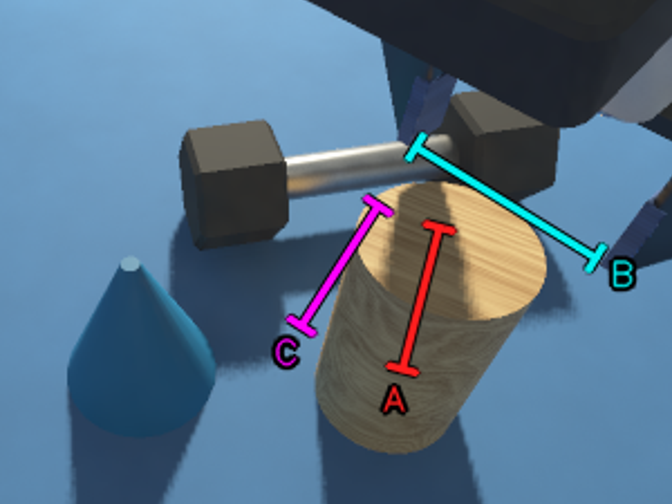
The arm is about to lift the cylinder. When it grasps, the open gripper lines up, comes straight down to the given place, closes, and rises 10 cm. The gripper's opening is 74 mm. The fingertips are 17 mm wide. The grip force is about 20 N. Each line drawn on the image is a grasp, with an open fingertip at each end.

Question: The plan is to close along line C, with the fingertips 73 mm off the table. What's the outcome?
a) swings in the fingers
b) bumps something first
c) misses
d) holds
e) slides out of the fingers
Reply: e
